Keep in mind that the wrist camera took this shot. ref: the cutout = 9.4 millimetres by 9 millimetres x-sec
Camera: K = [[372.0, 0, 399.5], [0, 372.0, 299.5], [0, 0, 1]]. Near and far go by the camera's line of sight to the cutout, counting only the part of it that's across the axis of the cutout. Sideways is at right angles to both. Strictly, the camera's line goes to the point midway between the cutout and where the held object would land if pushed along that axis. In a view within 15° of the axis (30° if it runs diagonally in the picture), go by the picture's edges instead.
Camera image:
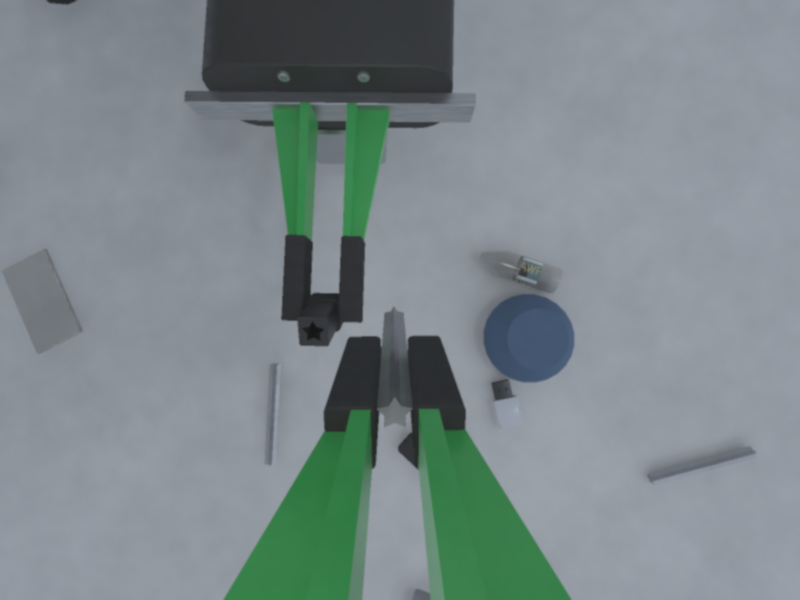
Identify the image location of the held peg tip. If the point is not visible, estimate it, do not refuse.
(394, 315)
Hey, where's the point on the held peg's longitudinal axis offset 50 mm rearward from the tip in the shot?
(394, 371)
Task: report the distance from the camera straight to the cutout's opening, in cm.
15.6 cm
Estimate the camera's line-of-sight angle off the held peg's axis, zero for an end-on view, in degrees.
17 deg
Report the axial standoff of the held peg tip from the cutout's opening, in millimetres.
2 mm
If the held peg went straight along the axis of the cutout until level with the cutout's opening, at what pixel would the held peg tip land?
(394, 313)
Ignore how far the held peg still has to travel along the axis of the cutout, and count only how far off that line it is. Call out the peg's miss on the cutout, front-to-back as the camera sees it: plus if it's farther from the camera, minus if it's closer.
-20 mm
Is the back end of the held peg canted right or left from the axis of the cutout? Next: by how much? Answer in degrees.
Right, 1 deg
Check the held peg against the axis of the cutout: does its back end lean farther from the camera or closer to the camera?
Closer
